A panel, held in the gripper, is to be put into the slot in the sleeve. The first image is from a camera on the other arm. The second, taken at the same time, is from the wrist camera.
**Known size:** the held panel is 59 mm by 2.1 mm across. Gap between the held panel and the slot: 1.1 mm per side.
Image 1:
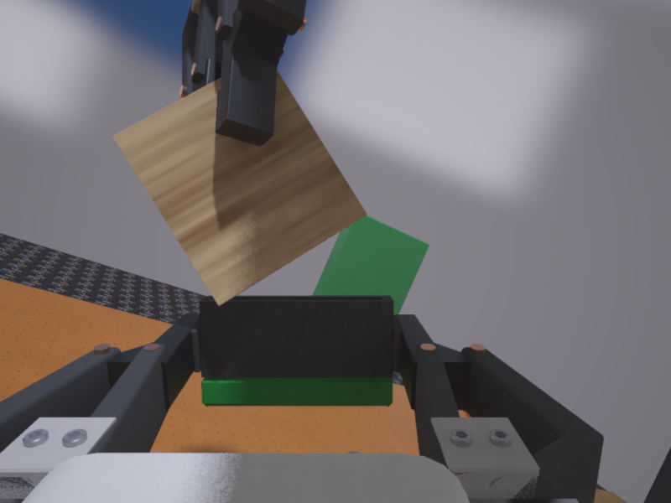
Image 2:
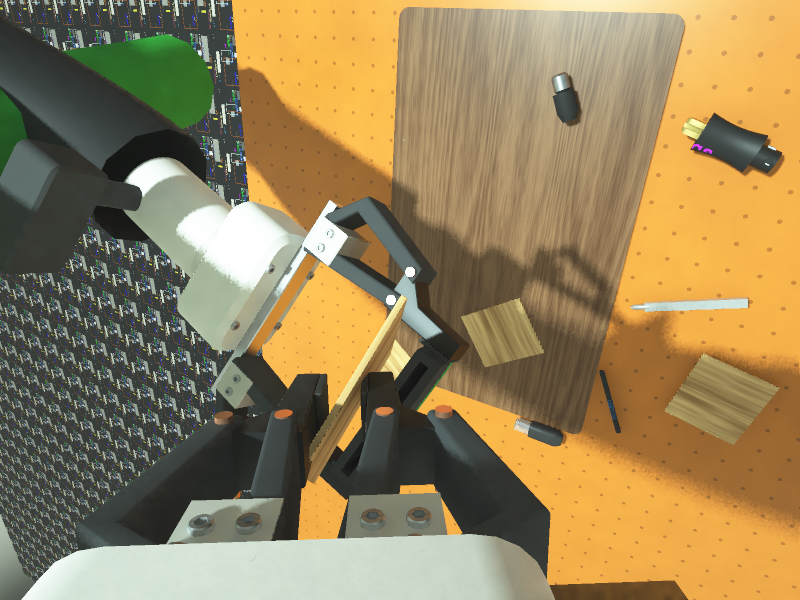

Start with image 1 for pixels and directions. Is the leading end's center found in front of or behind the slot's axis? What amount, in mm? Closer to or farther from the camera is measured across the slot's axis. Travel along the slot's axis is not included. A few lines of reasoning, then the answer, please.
Image 1: leading end at (295, 259), slot at (297, 298)
Image 2: leading end at (351, 414), slot at (383, 420)
Let g be the gap along the axis, d the offset away from image 1's camera, and s the offset to the right in image 1
s ≈ -0.9 mm
In image 1 it looks 13.3 mm out along the axis: 0.98 g + 0.19 d = 13.3
In image 2 it looks -9.4 mm across the axis (down is positive): 0.94 d + 0.35 s = -9.4
Solving: g = 15.4 mm, d = -9.7 mm
So: In front, 9.7 mm
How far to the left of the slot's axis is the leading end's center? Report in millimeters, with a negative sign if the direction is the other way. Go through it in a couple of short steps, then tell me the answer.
Leading end at (295, 259), slot at (297, 298)
Gap along the axis ≈ 15.5 mm
Pushed straight in, it lands at (295, 303)
Its miss has a component of 2.5 px to the left
Scale that way ≈ 2.82 px/mm
Offset = 2.5 / 2.82 = 0.9 mm
So: +0.9
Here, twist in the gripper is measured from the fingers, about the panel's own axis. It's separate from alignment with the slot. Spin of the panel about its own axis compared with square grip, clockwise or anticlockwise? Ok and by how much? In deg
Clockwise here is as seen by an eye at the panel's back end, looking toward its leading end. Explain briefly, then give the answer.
Across its leading end, its midline runs from (220, 305) to (365, 215)
Square in the fingers, that would run from (225, 300) to (349, 226)
So it's rolled about 31° clockwise
So: Clockwise, 31 degrees
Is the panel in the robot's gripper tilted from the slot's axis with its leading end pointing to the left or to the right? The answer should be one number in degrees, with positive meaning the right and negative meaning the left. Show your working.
Leading end at (295, 259)
50 mm back along its center line: (217, 135)
If it were straight, that would be at (293, 109)
The difference has a component of 78.4 px to the left
At about 3.01 px/mm, that's 78.4 / 3.01 = 26.0 mm
Its back end leans asin(26.0 / 50) = 31° that way, so its leading end points to the right
So: +31
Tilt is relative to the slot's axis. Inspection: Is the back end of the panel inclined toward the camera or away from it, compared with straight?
The back end is inclined 8° away from the camera.
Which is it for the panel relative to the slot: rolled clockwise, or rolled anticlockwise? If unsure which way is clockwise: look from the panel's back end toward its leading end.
Anticlockwise
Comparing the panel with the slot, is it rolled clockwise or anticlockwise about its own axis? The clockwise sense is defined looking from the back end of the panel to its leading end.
Anticlockwise
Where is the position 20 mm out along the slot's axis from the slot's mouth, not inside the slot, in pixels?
(297, 244)
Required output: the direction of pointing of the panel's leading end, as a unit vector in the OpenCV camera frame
[0.53, 0.85, 0.00]
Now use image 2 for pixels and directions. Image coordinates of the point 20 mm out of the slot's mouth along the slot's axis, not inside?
(366, 433)
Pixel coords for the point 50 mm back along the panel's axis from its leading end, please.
(353, 390)
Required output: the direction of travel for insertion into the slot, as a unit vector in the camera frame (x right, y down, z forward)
[0.30, -0.03, 0.95]
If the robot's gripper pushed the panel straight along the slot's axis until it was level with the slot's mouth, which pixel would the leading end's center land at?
(365, 406)
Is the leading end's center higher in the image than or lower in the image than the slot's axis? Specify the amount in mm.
Higher, 5.7 mm
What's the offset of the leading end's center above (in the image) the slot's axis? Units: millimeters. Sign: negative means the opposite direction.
+5.7
